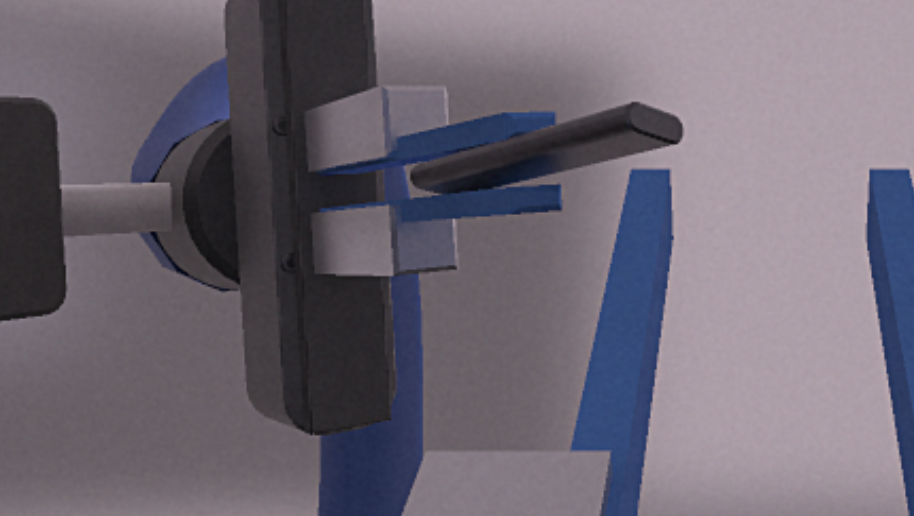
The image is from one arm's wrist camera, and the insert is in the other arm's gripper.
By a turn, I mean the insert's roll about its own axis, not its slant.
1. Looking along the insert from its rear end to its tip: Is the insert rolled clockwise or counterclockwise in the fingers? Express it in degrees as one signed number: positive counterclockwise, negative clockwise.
16
